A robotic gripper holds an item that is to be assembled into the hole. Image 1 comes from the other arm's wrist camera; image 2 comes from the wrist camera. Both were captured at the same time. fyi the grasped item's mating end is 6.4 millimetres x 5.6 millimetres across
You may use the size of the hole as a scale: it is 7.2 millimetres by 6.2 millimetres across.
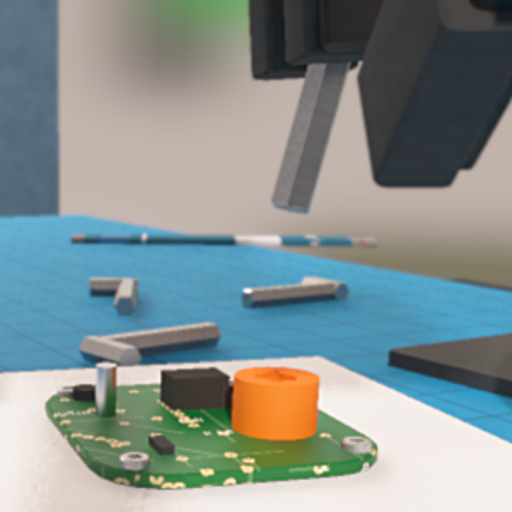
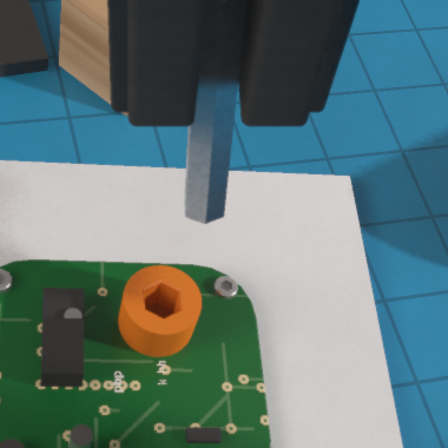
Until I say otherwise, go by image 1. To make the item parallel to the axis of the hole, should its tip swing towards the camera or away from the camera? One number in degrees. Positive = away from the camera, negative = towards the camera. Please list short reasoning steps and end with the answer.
If it were straight, the item would be seen about 86° from end-on
It's seen about 98° from end-on
Its upper end leans 98 - 86 = 12° away from the camera, so its tip points towards the camera
Final answer: 12

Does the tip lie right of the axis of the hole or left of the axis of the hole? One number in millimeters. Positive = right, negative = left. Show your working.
Tip at [289, 209], hole at [276, 375]
Gap along the axis ≈ 26.6 mm
Pushed straight in, it lands at [278, 379]
Its miss has a component of 2.2 px right
Scale that way ≈ 6.36 px/mm
Offset = 2.2 / 6.36 = 0.3 mm
Final answer: 0.3

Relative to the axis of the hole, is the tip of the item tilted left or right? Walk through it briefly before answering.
Tip at [289, 209]
20 mm back along its center line: [325, 77]
If it were straight, that would be at [297, 70]
The difference has a component of 29.1 px right
At about 6.92 px/mm, that's 29.1 / 6.92 = 4.2 mm
Its upper end leans asin(4.2 / 20) = 12° that way, so its tip points left
Final answer: Left
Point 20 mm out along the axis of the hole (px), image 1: [284, 251]
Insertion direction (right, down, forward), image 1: [0.00, 0.96, 0.28]
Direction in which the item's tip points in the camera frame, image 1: [-0.25, 0.96, 0.12]
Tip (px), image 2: [203, 212]
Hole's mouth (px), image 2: [162, 299]
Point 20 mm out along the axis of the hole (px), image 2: [181, 233]
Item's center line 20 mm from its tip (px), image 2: [213, 86]
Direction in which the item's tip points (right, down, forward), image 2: [0.00, 0.70, 0.72]
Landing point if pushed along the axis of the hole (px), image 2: [174, 302]

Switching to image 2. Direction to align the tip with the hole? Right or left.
Left

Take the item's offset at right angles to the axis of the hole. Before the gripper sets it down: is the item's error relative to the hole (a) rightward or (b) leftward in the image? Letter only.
a
